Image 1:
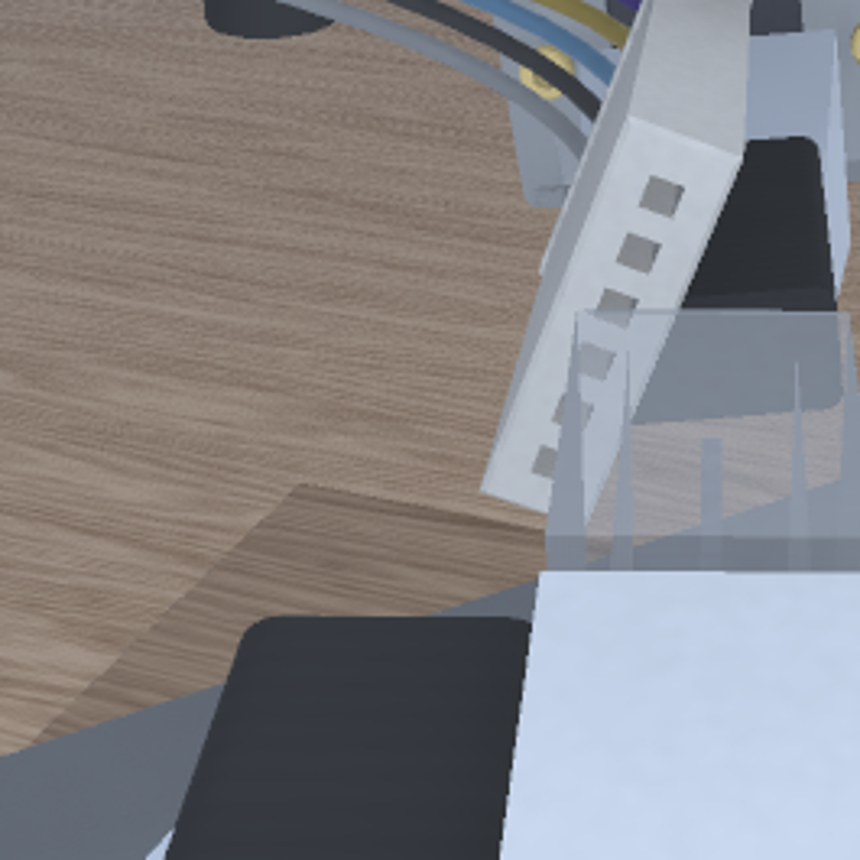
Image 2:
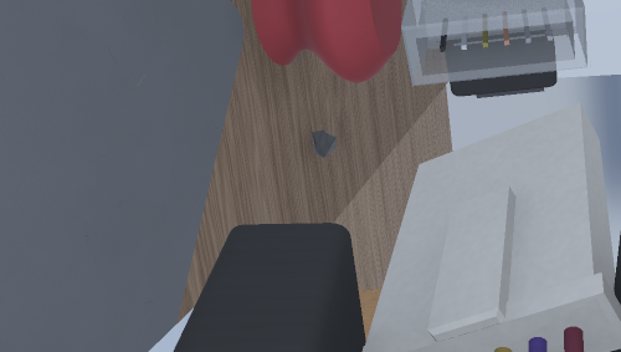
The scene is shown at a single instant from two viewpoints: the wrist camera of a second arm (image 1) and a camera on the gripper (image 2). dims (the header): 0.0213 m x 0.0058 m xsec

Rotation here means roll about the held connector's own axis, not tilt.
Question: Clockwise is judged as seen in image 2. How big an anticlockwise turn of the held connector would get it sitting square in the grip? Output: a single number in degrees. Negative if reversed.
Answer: -27
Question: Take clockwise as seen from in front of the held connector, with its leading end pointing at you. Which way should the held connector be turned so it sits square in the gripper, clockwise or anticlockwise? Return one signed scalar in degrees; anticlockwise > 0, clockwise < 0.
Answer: +27
